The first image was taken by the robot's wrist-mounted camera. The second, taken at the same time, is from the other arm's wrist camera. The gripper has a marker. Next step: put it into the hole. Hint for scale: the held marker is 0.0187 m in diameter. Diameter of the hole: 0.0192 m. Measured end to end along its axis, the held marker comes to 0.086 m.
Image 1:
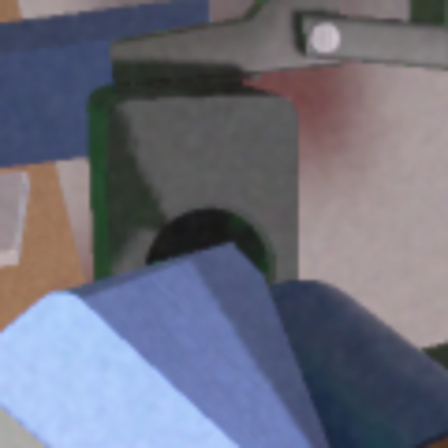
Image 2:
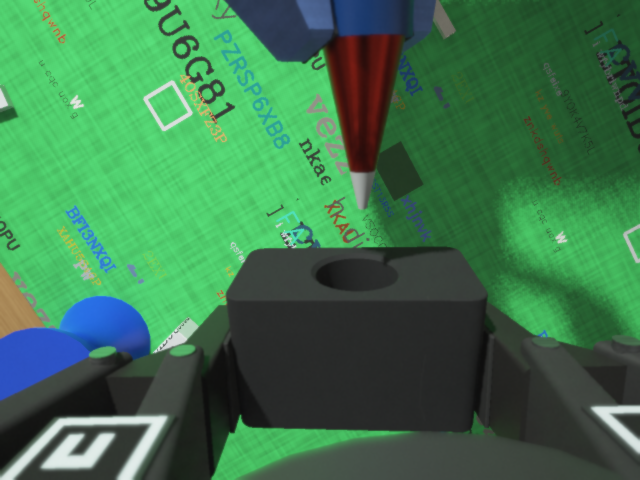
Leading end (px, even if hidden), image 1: x=227, y=286
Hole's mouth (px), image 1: x=208, y=271
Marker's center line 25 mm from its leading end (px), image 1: x=275, y=339
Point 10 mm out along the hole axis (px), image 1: x=221, y=287
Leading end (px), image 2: x=362, y=208
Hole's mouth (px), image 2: x=356, y=270
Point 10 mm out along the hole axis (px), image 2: x=356, y=229
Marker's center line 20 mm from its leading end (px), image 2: x=362, y=113
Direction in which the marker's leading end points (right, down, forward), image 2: [0.04, 0.93, 0.37]
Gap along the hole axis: 15 mm
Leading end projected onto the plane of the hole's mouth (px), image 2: x=362, y=270
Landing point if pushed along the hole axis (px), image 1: x=207, y=262
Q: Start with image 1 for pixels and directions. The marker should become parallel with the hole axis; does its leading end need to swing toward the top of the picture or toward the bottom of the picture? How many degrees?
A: 0 deg
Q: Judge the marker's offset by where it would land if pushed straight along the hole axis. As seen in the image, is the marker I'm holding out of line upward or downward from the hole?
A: upward
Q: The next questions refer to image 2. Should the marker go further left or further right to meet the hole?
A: left
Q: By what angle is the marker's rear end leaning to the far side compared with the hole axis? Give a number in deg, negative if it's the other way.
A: -1
